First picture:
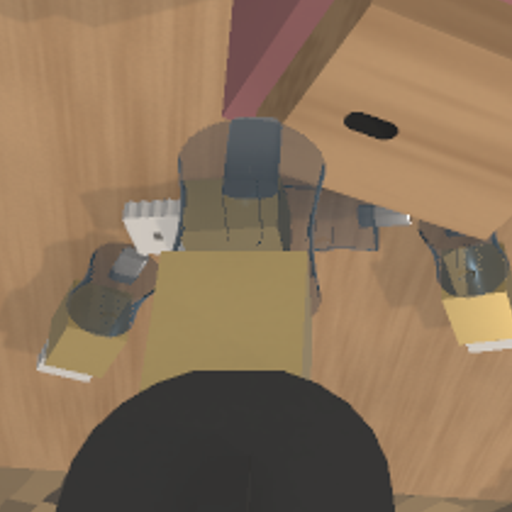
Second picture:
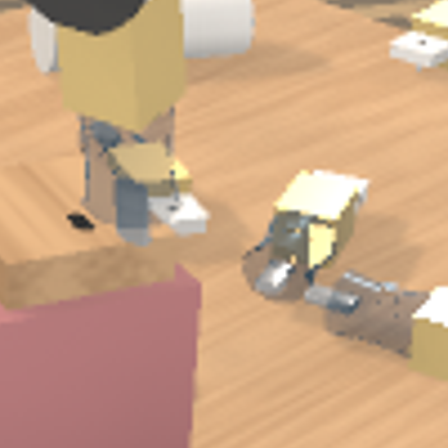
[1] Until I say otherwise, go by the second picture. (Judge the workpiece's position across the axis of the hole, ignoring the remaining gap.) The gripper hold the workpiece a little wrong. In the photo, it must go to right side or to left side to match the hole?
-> Left side
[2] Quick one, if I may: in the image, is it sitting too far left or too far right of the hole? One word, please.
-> right
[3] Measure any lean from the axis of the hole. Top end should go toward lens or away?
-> away
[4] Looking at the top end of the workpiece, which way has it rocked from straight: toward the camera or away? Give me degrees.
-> Toward the camera, 8°
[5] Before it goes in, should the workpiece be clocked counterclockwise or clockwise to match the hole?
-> clockwise
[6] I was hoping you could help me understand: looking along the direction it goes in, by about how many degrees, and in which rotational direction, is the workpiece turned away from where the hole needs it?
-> 28° counterclockwise
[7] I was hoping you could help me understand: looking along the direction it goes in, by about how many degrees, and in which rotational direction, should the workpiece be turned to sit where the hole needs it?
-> 28° clockwise
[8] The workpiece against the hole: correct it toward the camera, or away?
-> away
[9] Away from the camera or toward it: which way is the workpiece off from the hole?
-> toward
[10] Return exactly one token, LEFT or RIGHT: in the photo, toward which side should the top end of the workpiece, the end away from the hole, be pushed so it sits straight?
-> RIGHT
